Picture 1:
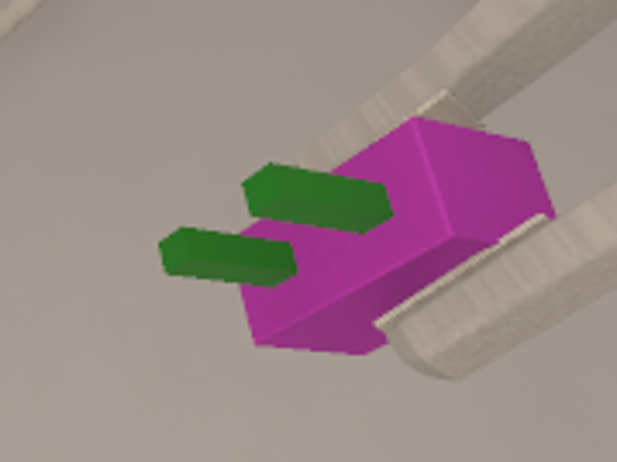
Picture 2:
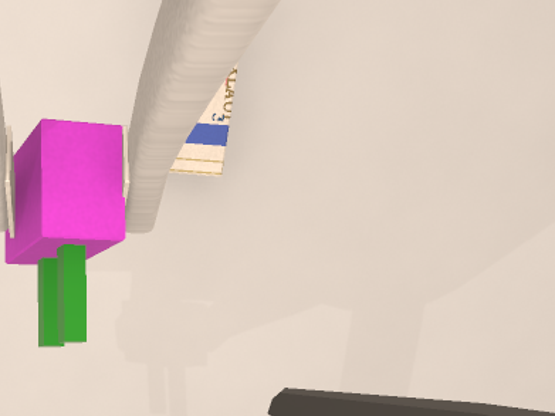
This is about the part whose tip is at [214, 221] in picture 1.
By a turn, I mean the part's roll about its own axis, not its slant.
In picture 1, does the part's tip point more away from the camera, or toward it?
Toward

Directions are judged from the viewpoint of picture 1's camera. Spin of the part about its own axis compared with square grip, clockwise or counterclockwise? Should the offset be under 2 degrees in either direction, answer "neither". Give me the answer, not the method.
Clockwise

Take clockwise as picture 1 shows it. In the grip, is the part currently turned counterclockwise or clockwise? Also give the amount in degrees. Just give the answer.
Clockwise, 16 degrees

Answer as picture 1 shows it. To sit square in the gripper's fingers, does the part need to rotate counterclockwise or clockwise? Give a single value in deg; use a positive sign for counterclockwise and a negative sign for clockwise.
16

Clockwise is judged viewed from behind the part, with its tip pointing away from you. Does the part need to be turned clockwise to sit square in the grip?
Yes
